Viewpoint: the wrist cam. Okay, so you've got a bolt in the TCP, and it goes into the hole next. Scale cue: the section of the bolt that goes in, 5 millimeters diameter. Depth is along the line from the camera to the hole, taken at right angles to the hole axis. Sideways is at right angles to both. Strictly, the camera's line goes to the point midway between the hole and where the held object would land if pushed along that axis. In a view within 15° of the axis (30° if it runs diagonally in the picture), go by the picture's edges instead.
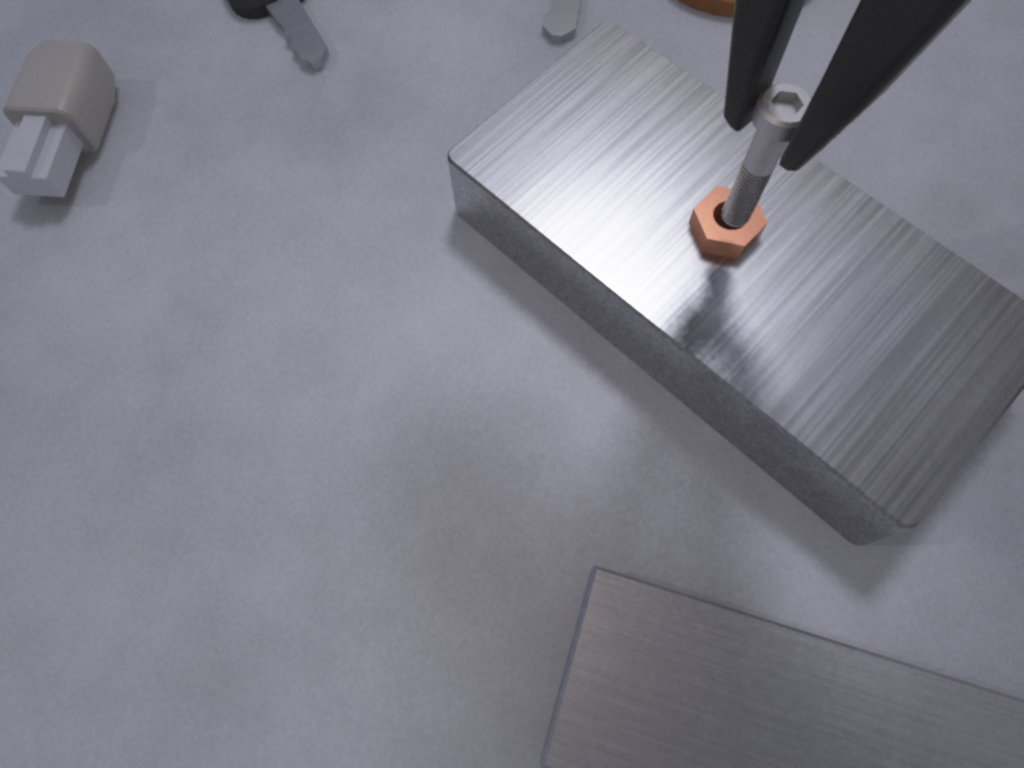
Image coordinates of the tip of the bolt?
[735, 215]

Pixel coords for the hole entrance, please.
[730, 215]

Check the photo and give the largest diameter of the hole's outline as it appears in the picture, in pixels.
35

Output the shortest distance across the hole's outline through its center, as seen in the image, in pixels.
29

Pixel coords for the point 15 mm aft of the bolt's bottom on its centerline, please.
[761, 159]

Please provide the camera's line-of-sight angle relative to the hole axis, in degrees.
36.8

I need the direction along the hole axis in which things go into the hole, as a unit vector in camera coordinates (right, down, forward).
[0.02, 0.36, 0.93]

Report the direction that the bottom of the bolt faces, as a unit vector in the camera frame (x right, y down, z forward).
[0.02, 0.36, 0.93]

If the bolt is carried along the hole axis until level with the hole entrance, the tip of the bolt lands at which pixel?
[725, 236]

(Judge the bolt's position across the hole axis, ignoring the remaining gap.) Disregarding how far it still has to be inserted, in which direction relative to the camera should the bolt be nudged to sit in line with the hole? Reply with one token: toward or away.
away

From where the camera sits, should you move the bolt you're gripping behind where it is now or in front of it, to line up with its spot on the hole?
Behind
